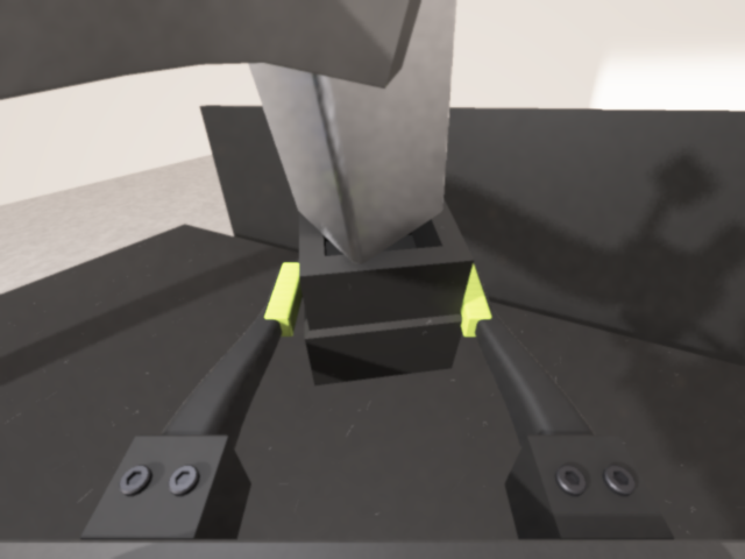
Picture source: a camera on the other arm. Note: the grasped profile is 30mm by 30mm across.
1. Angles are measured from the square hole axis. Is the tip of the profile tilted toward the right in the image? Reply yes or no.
yes
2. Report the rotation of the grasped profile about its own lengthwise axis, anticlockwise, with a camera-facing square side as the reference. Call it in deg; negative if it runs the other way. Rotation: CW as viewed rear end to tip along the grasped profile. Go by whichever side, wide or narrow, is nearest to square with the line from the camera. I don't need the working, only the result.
32
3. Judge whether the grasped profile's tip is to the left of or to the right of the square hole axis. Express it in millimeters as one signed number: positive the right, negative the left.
-2.2
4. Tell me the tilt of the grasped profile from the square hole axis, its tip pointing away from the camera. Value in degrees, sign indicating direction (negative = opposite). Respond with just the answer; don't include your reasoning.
8
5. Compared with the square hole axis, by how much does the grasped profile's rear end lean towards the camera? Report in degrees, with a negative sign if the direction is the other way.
8
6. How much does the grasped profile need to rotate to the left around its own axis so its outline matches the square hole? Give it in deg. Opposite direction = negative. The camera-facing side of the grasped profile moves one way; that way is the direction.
30
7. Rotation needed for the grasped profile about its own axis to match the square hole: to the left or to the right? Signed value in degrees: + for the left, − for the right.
30
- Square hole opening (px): [376, 216]
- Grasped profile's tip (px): [368, 208]
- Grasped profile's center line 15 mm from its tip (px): [362, 161]
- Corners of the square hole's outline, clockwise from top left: [320, 191], [416, 184], [442, 246], [324, 256]
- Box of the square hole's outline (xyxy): [320, 184, 442, 256]
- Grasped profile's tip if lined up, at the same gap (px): [376, 207]
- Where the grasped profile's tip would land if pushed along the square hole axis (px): [368, 217]
